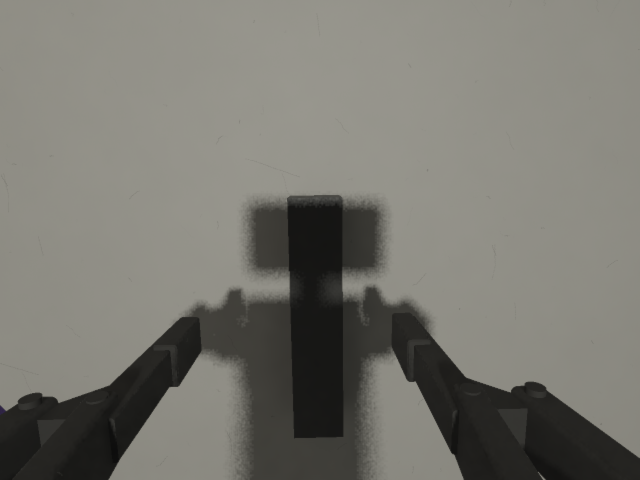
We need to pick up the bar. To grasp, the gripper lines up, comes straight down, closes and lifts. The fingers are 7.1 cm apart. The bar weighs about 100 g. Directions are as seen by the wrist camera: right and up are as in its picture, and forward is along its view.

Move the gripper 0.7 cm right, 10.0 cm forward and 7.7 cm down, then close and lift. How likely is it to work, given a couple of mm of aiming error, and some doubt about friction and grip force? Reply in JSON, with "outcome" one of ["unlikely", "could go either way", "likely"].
{"outcome": "likely"}
